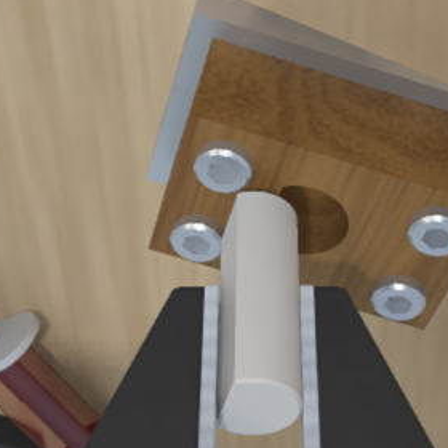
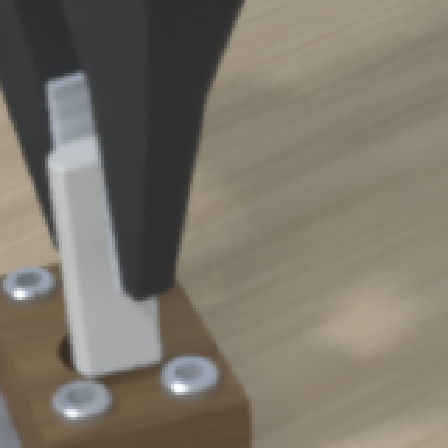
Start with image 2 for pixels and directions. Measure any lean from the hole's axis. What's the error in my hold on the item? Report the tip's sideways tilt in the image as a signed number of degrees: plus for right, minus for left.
2°
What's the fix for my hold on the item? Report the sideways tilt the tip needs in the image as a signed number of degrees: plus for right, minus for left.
-2°
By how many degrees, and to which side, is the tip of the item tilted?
2° to the right
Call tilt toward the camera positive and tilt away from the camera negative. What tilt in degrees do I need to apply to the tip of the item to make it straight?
-8°
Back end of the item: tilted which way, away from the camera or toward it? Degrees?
Away from the camera, 8°
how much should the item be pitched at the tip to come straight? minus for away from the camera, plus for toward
-8°
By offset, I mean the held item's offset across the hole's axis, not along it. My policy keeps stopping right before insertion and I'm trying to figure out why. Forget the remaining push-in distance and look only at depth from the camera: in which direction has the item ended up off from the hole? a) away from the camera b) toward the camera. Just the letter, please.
b
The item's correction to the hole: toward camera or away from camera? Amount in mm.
Away from camera, 5.4 mm.
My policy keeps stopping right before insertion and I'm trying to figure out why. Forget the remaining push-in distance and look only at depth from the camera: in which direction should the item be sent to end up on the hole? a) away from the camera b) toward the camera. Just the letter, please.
a
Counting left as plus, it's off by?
-1.4 mm
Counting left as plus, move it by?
1.4 mm
